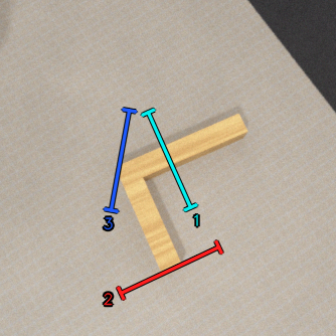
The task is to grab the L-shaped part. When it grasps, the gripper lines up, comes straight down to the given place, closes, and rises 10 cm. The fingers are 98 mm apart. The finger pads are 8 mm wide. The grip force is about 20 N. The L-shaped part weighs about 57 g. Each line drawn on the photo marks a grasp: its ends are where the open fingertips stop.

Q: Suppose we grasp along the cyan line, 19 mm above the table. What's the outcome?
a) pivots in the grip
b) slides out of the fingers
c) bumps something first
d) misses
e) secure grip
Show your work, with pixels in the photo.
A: Open fingertips: (148, 112) and (190, 207)
Way in: clear.
The fingers overlap it by 5 mm from their tips.
Width at the pads: 18 mm
Once gripped, the pads press on it head-on.
Weight: about 57 g
Center of mass: (170, 181), 22 mm horizontally from the middle of where it's gripped
The pads can hold that.
Answer: e
